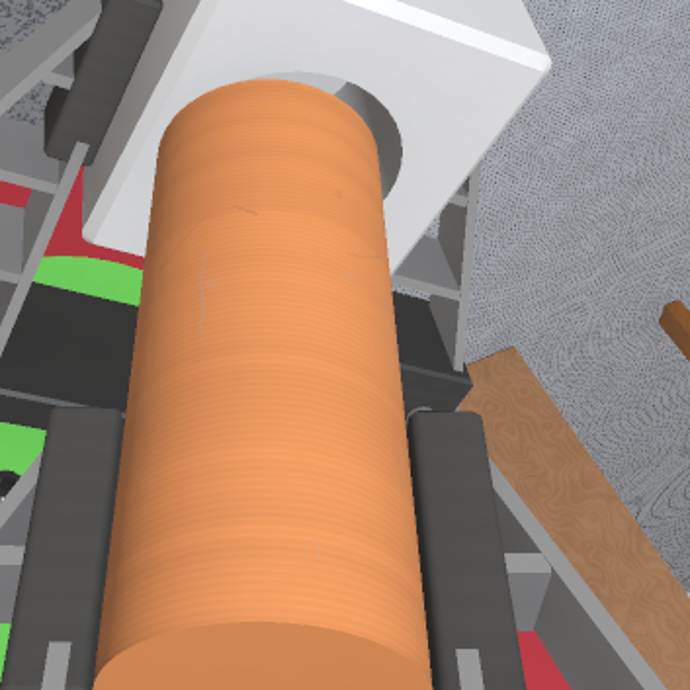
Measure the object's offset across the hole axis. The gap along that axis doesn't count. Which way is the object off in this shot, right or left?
It's off to the left.
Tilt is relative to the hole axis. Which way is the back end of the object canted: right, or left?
It's canted left.
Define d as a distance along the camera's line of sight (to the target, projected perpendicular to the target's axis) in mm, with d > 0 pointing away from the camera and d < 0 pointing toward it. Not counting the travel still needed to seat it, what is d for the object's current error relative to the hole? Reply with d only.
-2.0
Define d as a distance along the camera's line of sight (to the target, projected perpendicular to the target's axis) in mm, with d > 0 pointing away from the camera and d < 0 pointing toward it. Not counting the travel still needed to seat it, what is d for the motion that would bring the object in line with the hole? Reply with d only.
2.0
